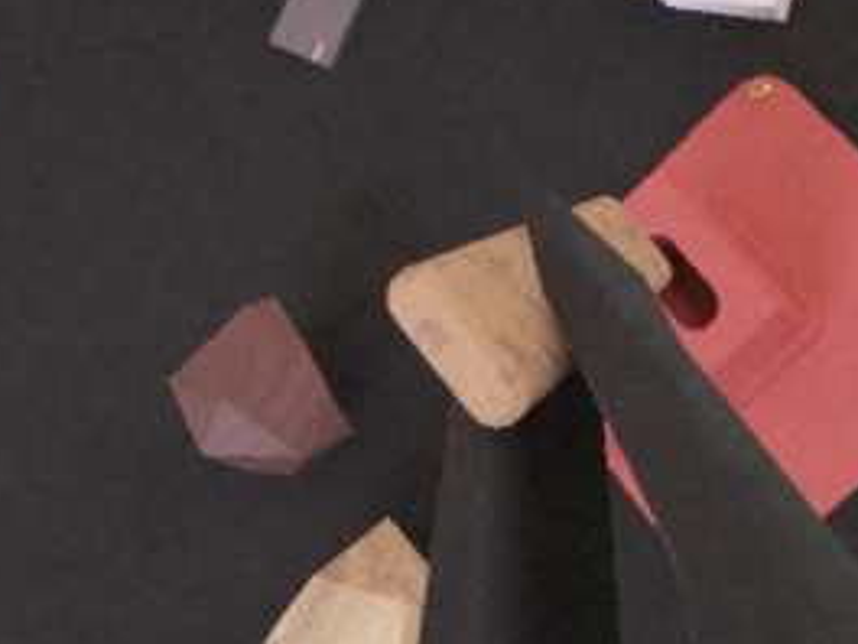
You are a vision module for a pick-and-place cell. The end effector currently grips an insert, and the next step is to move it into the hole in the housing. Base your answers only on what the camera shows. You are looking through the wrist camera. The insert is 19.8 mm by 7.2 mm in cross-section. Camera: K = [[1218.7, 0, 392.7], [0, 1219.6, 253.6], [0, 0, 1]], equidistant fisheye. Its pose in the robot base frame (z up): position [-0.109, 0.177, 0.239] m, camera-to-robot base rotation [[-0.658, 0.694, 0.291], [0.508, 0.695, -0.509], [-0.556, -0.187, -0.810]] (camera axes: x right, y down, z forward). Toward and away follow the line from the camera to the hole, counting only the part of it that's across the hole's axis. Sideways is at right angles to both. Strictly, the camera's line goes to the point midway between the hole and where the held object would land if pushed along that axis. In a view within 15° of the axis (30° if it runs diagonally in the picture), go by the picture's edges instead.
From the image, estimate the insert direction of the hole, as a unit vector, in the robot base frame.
[0.00, 0.00, -1.00]
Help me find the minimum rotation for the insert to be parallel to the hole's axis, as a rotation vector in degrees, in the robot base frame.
[21, -4, 0]
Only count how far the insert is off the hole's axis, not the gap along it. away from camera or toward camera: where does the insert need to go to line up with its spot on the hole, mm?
toward camera, 5 mm
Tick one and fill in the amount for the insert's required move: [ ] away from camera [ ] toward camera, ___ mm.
Toward camera, 5 mm
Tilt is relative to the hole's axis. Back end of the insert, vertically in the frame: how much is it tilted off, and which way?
11°, down
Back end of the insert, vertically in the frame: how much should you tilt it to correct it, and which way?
11°, up
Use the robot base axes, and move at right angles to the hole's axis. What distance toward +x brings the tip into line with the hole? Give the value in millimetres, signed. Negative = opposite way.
0
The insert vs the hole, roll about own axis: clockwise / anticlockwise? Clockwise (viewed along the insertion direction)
Clockwise
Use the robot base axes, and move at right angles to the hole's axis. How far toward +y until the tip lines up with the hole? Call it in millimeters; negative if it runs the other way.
6
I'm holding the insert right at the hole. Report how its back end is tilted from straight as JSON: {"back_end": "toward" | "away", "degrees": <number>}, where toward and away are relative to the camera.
{"back_end": "toward", "degrees": 19}
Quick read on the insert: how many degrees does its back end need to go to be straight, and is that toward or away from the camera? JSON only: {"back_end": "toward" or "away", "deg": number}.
{"back_end": "away", "deg": 19}
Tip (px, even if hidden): (629, 243)
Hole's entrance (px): (672, 280)
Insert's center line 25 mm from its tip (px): (599, 261)
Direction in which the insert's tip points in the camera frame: [0.37, -0.12, 0.92]
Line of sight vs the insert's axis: 13°
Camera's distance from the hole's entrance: 22.7 cm
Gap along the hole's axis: 13 mm
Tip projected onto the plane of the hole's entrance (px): (655, 256)
